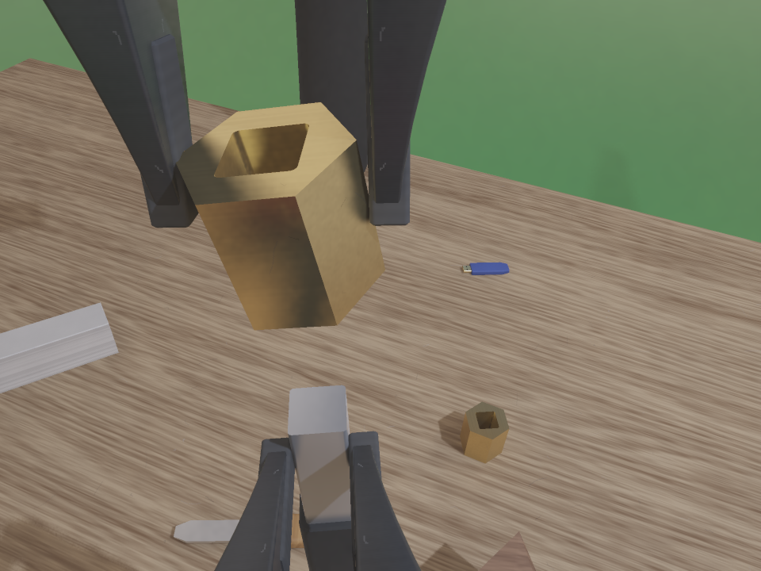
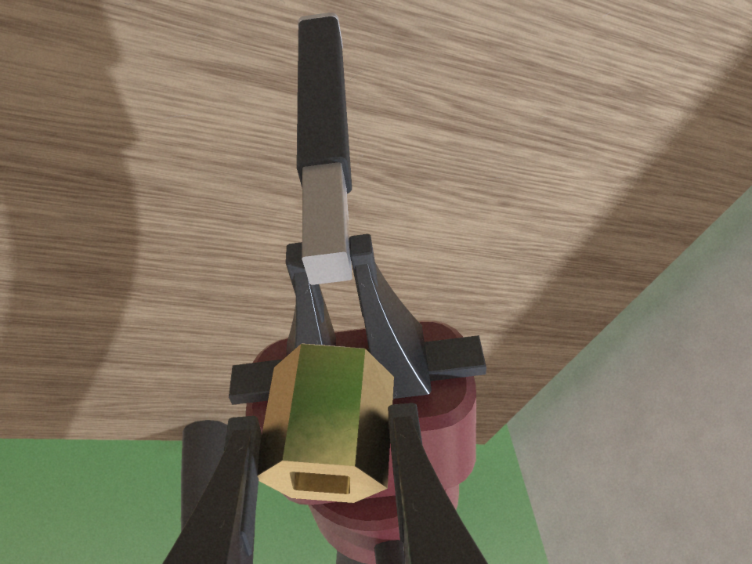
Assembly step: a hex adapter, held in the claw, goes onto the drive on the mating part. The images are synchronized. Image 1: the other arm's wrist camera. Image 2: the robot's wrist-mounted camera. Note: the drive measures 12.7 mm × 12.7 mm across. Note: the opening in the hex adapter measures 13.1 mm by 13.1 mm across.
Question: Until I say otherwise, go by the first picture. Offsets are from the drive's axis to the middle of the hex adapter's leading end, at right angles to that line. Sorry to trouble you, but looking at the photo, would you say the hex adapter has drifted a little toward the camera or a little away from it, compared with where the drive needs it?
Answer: away
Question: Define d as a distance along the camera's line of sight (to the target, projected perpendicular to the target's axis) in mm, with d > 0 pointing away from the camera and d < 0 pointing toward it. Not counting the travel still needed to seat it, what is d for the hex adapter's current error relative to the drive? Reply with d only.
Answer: 3
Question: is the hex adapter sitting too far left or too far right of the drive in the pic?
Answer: too far right
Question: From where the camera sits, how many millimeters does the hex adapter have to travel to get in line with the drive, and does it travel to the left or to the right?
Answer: 2 mm, to the left
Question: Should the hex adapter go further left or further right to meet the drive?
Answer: left
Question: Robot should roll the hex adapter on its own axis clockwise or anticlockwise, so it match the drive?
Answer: anticlockwise
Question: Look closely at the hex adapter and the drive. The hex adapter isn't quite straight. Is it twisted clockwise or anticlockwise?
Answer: clockwise
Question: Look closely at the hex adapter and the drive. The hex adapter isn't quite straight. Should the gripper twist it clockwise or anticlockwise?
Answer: anticlockwise
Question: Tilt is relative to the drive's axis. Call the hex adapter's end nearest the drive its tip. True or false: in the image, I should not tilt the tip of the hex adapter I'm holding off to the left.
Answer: False
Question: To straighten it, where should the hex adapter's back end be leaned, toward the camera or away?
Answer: It should be leaned away from the camera.
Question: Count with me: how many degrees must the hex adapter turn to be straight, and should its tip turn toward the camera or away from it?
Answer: 1.6 degrees, toward the camera.
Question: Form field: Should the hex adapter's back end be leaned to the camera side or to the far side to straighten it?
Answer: The back end should be leaned 1.6° to the far side.
